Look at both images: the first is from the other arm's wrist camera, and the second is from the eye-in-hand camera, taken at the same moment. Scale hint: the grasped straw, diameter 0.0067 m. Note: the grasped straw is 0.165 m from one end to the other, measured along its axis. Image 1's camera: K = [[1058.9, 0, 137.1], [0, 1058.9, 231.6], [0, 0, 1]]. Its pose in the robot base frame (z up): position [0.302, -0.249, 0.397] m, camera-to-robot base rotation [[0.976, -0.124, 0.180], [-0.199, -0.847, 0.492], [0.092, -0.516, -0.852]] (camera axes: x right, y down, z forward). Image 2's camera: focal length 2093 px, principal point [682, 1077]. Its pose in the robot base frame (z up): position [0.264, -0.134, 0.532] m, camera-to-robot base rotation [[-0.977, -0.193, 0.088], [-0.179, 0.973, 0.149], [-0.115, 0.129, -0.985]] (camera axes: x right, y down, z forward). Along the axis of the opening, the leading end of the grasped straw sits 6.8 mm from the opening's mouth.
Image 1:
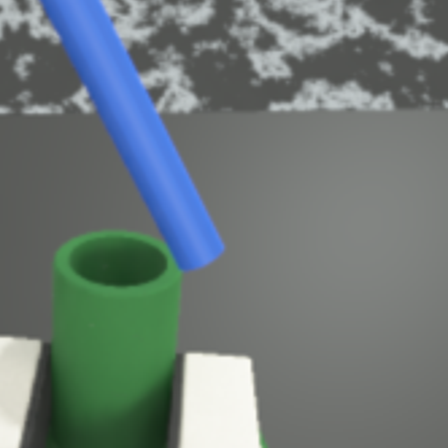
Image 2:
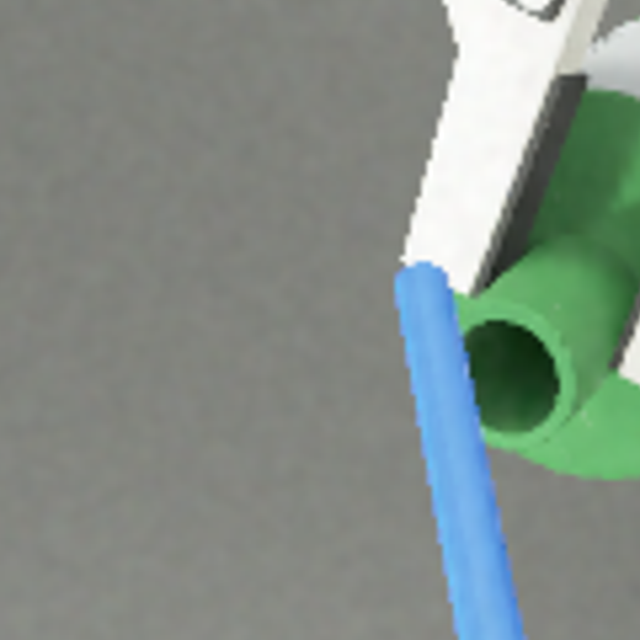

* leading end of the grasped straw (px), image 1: [201, 257]
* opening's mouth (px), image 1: [118, 260]
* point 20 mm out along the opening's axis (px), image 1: [124, 133]
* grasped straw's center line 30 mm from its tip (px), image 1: [99, 57]
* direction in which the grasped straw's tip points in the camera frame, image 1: [0.44, 0.84, 0.30]
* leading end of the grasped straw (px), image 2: [423, 286]
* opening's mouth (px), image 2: [504, 378]
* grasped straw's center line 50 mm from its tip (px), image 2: [475, 555]
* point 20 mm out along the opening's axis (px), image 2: [450, 432]
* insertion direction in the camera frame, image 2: [0.26, -0.58, 0.77]
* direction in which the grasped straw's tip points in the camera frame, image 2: [-0.18, -0.79, 0.58]
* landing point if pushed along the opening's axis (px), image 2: [442, 270]
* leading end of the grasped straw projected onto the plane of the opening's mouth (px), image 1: [197, 299]
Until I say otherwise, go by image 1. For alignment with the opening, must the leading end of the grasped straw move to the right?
no
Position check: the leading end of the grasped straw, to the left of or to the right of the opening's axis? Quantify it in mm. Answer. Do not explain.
right, 12 mm
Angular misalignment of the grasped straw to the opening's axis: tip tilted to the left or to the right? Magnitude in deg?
right, 30 deg
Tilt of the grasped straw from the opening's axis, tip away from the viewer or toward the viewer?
toward
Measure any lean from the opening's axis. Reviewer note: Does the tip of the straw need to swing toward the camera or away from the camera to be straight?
The tip needs to swing 8° away from the camera.
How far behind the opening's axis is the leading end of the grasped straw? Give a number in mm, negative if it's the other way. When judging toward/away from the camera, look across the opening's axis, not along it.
-9
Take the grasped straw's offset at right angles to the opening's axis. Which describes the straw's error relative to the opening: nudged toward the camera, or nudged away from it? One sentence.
It's nudged toward the camera.
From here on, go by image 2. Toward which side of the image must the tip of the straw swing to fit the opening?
Right
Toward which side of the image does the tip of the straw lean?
Left
